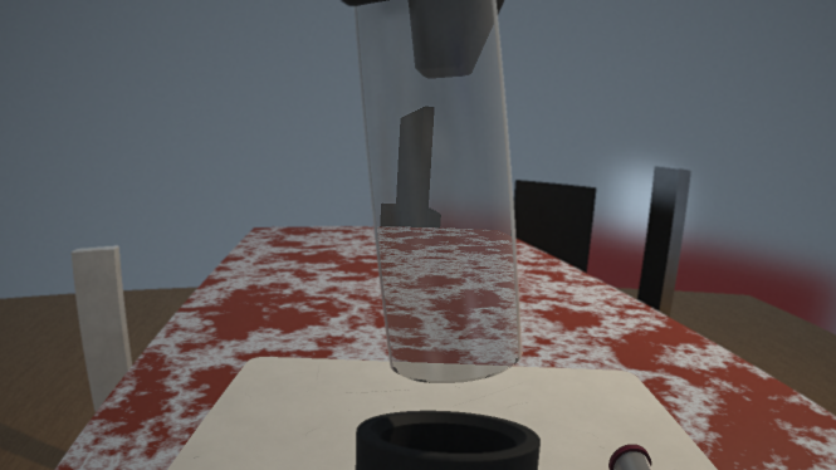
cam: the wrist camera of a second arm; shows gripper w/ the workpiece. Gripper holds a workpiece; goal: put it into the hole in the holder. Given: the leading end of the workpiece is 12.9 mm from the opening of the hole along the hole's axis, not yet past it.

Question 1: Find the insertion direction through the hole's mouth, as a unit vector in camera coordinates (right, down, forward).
[-0.06, 0.99, 0.14]

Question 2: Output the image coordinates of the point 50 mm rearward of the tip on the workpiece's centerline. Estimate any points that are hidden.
(432, 95)

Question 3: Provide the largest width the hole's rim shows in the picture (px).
137 px

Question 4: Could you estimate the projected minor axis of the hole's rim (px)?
35 px

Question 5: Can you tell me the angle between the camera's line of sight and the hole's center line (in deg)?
75.4°

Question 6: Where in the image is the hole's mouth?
(448, 430)

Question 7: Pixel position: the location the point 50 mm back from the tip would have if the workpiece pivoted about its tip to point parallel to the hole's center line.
(471, 107)

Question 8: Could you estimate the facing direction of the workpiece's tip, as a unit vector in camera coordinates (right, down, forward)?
[0.08, 0.94, 0.33]

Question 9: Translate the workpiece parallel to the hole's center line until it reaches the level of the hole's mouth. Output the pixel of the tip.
(452, 427)

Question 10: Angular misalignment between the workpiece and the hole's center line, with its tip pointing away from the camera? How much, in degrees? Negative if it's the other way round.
11.0

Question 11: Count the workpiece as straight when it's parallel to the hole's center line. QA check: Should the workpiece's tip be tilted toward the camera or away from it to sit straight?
The tip should be tilted 11.0° toward the camera.

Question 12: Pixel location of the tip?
(456, 362)

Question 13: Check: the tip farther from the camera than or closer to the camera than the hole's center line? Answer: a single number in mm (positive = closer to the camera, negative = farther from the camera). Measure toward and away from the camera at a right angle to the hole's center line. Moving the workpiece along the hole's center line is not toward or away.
-2.7

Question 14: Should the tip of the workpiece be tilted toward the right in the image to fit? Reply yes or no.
no

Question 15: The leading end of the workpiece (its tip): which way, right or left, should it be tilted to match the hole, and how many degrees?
Left, 8.1°
